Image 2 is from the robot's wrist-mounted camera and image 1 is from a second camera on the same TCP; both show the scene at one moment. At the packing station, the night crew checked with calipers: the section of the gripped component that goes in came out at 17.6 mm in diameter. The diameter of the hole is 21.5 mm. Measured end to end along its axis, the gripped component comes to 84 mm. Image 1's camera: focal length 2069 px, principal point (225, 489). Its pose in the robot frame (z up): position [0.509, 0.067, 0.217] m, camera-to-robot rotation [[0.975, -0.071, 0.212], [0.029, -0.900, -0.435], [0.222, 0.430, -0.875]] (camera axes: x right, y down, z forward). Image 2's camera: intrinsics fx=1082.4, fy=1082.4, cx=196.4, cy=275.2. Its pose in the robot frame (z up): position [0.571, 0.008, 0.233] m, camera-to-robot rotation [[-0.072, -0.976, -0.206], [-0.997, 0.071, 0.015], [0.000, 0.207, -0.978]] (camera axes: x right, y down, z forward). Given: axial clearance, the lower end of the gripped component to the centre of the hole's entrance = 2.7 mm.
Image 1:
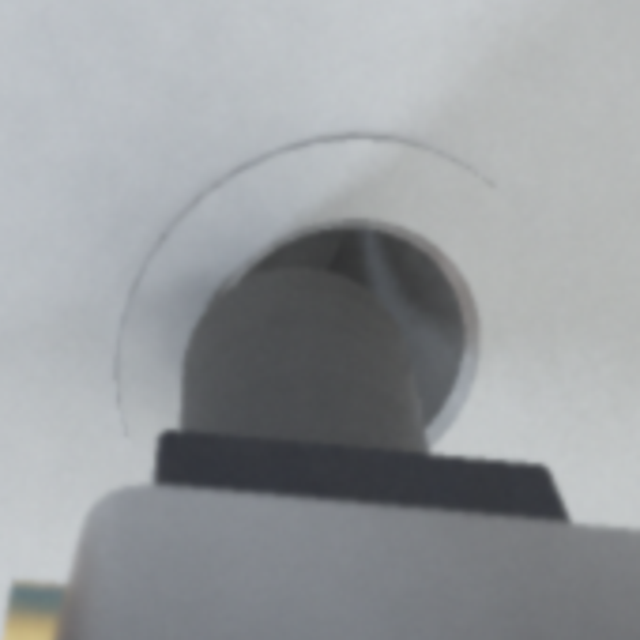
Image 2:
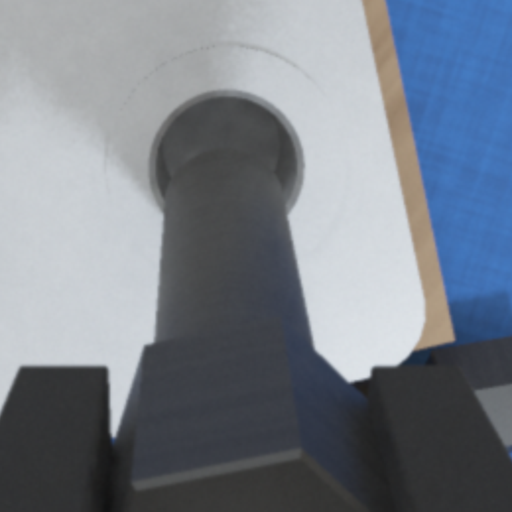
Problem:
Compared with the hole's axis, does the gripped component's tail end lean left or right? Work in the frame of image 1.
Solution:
Left

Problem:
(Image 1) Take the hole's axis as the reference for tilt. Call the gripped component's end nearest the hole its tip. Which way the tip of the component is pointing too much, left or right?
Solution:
It points too much to the right.

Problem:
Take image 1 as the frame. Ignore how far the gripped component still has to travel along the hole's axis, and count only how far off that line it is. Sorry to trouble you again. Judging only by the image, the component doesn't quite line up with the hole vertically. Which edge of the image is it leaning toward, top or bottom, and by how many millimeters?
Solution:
Top, 0.9 mm

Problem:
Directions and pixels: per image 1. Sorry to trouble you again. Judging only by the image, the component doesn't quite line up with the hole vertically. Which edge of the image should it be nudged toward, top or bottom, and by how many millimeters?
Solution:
Bottom, 0.9 mm
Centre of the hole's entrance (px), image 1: (340, 359)
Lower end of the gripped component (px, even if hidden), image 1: (295, 366)
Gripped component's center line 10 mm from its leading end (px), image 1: (299, 416)
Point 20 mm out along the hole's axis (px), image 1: (416, 464)
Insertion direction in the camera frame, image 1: [-0.22, -0.43, 0.88]
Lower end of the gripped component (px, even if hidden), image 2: (223, 201)
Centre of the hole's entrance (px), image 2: (226, 168)
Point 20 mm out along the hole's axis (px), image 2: (230, 185)
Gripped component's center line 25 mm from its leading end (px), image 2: (228, 271)
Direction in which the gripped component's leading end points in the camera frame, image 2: [0.00, -0.42, 0.91]
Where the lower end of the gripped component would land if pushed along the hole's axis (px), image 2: (223, 198)
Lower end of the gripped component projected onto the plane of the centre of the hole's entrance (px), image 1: (286, 353)

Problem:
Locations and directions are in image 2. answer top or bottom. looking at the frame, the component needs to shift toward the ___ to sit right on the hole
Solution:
top

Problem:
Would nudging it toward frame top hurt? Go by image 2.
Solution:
No
